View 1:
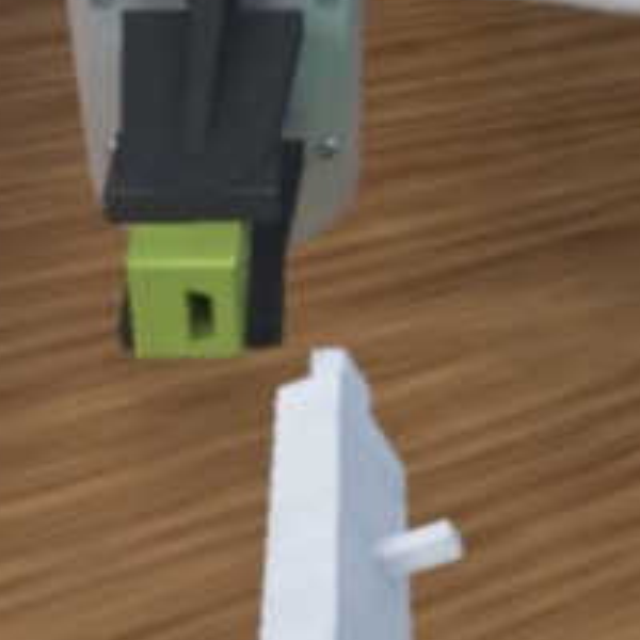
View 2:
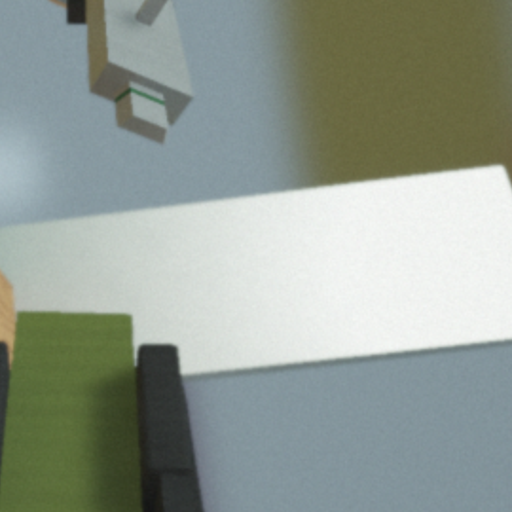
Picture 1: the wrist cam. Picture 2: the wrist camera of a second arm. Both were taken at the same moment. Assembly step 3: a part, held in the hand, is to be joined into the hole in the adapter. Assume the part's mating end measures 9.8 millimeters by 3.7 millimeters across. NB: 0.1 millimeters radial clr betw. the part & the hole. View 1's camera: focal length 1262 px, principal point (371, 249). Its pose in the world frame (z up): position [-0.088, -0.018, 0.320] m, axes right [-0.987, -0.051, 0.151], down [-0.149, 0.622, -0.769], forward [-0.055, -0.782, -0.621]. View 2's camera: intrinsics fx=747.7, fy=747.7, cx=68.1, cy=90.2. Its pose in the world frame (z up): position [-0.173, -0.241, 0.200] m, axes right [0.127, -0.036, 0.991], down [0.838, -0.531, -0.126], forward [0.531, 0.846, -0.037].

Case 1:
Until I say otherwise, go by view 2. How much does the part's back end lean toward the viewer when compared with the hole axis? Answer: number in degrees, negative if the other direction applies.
-2
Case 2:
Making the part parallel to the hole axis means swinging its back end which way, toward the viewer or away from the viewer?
toward
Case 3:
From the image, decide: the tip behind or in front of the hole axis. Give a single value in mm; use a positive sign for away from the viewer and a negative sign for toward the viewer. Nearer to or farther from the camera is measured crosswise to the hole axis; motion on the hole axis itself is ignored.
-19.8
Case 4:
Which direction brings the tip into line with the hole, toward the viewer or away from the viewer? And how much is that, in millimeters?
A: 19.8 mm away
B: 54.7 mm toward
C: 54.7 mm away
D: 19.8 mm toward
A
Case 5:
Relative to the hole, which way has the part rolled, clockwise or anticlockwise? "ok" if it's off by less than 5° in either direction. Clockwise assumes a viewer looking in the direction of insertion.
anticlockwise
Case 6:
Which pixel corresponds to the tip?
(145, 129)
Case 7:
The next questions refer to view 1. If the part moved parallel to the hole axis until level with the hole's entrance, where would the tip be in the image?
(337, 245)
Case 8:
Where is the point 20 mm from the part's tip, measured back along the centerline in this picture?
(342, 489)
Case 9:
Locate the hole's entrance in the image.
(200, 316)
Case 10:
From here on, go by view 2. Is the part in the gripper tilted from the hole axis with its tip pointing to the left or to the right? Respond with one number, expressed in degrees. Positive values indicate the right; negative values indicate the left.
2
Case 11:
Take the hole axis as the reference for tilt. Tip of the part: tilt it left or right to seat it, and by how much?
Left by 2°
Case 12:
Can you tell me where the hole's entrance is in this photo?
(70, 330)
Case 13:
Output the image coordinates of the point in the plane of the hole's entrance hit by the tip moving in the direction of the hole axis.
(155, 250)
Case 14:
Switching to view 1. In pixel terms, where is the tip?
(343, 371)
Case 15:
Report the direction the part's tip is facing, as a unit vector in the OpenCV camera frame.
[-0.01, -0.59, 0.81]
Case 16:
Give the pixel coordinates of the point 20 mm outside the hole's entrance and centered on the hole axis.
(191, 406)
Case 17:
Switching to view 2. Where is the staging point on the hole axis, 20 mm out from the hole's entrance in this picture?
(73, 237)
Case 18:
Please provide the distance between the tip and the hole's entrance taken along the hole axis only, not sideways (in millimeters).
27.8
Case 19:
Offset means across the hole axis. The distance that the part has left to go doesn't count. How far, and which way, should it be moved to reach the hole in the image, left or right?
13.6 mm left
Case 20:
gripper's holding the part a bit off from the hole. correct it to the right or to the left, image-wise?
to the left
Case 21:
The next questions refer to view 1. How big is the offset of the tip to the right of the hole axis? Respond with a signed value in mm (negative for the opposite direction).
19.7
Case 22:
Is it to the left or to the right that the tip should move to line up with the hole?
left
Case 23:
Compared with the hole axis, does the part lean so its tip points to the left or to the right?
right
